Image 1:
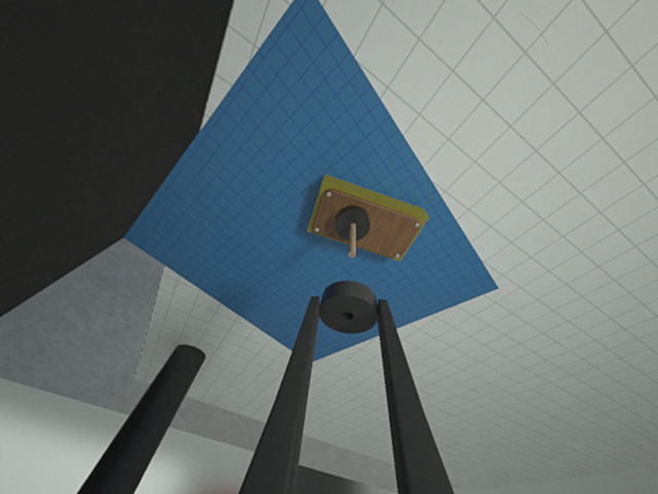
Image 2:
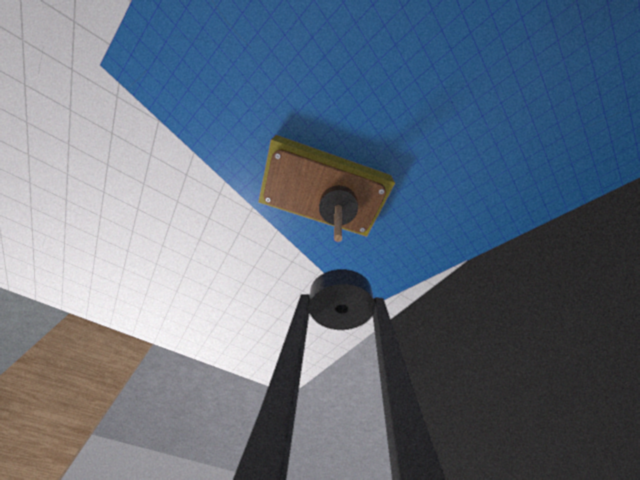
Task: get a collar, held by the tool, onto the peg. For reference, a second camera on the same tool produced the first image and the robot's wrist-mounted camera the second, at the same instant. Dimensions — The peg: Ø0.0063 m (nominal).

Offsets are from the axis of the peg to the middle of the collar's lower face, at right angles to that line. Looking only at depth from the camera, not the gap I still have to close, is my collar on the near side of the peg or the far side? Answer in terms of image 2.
It's on the far side.
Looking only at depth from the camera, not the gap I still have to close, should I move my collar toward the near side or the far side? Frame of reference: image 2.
Toward the near side.
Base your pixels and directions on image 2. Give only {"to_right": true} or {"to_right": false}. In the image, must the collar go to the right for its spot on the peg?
{"to_right": false}
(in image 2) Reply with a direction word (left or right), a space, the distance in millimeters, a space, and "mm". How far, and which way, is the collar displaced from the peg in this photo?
right 2 mm
